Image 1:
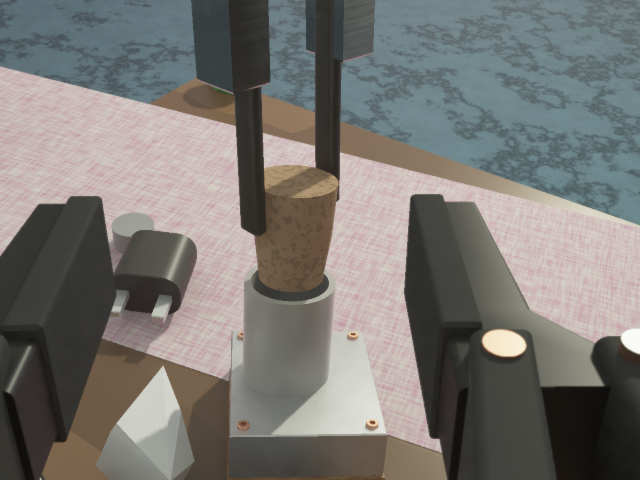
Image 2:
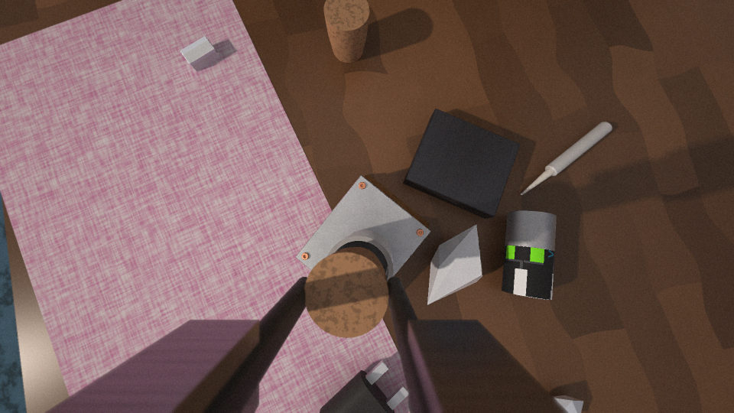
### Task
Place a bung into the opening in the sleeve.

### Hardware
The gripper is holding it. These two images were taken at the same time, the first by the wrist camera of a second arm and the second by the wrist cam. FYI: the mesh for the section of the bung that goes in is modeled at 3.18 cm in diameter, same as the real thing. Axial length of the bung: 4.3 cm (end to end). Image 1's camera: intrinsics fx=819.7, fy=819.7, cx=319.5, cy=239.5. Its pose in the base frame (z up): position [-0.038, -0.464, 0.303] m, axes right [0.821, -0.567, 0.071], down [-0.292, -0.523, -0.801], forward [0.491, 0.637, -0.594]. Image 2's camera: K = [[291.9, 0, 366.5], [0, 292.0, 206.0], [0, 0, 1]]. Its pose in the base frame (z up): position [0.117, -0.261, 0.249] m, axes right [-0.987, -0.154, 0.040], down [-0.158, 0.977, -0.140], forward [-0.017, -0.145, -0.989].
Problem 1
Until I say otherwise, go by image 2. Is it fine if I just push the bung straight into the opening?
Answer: Yes. It's lined up and straight, so guide it straight in.
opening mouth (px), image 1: [289, 281]
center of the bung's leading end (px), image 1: [290, 276]
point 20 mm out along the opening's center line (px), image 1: [291, 238]
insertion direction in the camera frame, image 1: [-0.06, 0.89, 0.44]
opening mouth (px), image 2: [358, 270]
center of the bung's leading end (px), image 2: [357, 271]
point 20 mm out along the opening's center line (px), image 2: [354, 279]
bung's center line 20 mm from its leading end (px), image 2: [352, 280]
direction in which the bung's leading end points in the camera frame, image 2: [0.07, 0.00, 1.00]
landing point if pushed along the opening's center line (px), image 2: [357, 270]
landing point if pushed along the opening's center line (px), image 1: [290, 280]
